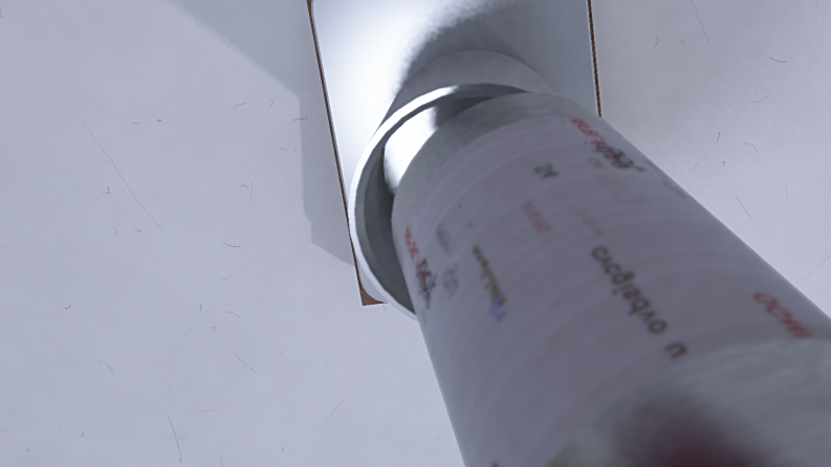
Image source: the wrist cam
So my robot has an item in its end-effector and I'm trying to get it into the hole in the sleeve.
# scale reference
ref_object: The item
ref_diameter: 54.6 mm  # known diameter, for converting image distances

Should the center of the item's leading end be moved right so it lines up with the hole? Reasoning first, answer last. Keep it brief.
Leading end at [512, 207], hole at [481, 215]
Gap along the axis ≈ 15.3 mm
Pushed straight in, it lands at [508, 188]
Its miss has a component of 31.2 px right
Scale that way ≈ 4.15 px/mm
Offset = 31.2 / 4.15 = 7.5 mm
Answer: No
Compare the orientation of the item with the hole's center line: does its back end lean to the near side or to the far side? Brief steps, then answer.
Leading end at [512, 207]
50 mm back along its center line: [607, 351]
If it were straight, that would be at [534, 301]
The difference has a component of 66.5 px to the far side
At about 5.79 px/mm, that's 66.5 / 5.79 = 11.5 mm
Its back end leans asin(11.5 / 50) = 13° that way, so its leading end points to the near side
Answer: Far side
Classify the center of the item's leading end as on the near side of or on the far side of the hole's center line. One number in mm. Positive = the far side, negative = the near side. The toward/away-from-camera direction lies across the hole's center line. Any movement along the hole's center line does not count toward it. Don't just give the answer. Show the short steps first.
Leading end at [512, 207], hole at [481, 215]
Gap along the axis ≈ 15.3 mm
Pushed straight in, it lands at [508, 188]
Its miss has a component of 22.8 px to the near side
Scale that way ≈ 3.98 px/mm
Offset = 22.8 / 3.98 = 5.7 mm
Answer: -5.7
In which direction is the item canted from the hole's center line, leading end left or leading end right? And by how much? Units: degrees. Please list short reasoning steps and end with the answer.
Leading end at [512, 207]
50 mm back along its center line: [607, 351]
If it were straight, that would be at [534, 301]
The difference has a component of 67.3 px right
At about 6.36 px/mm, that's 67.3 / 6.36 = 10.6 mm
Its back end leans asin(10.6 / 50) = 12° that way, so its leading end points left
Answer: Left, 12°
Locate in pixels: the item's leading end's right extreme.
[619, 179]
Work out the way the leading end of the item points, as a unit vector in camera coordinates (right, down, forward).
[-0.24, -0.42, 0.88]
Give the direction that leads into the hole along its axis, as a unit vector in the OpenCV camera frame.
[0.01, -0.24, 0.97]
